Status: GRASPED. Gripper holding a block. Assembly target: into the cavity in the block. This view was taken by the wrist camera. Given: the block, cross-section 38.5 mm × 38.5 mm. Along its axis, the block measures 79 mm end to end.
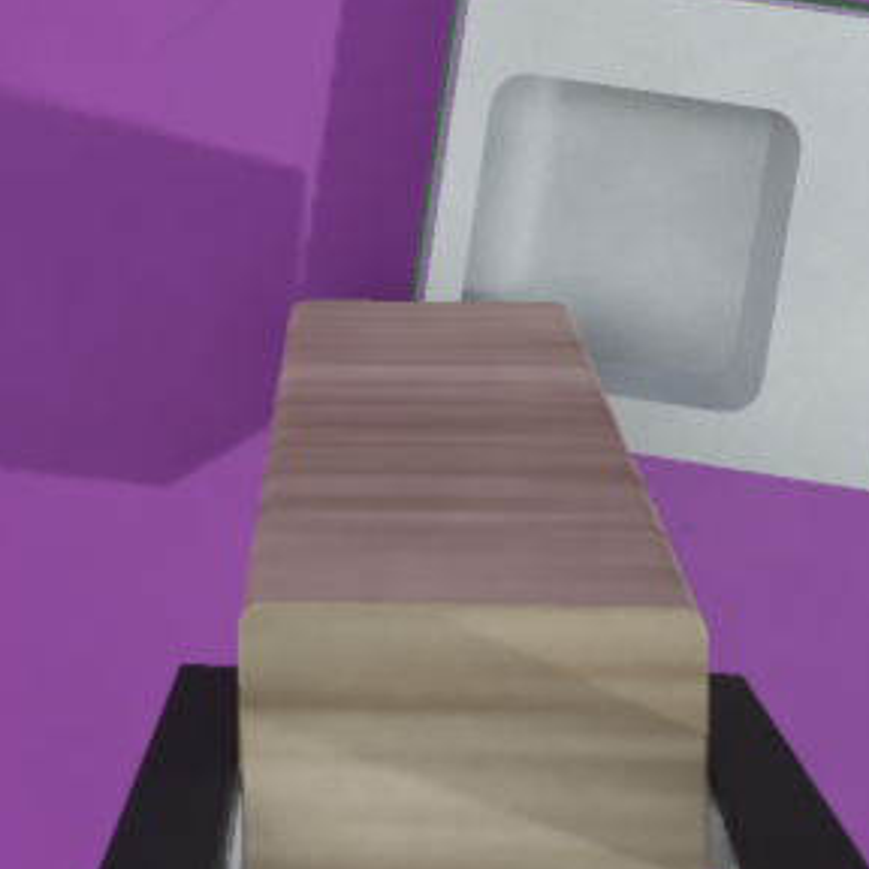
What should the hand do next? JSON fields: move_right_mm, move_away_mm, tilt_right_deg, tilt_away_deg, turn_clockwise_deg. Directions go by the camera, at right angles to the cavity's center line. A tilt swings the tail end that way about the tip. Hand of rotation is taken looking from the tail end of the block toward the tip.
{"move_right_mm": 35.0, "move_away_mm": -14.0, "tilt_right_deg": 0, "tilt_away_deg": 0, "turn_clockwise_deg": 9}
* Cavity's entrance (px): (626, 243)
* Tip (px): (430, 437)
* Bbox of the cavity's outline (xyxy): [450, 68, 806, 418]
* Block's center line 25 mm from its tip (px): (439, 523)
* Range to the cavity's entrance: 21.5 cm
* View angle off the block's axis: 23°
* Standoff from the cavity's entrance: 9.5 mm
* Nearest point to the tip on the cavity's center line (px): (639, 262)
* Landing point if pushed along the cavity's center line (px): (427, 410)
